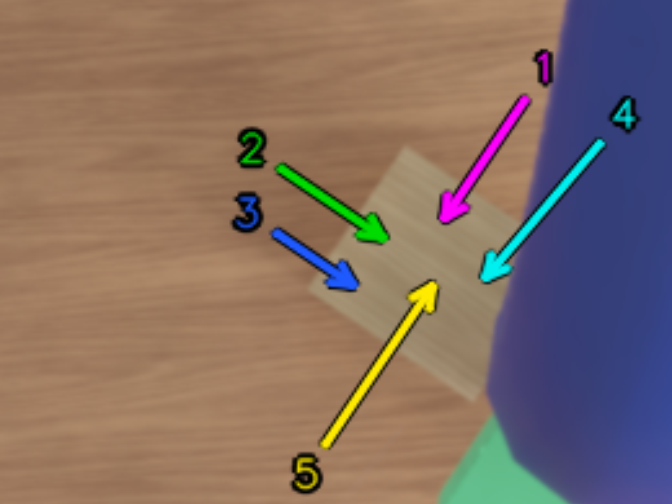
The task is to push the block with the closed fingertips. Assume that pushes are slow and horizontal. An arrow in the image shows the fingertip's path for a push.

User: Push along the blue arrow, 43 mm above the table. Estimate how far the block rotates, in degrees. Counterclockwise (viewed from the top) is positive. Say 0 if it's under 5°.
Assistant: 8
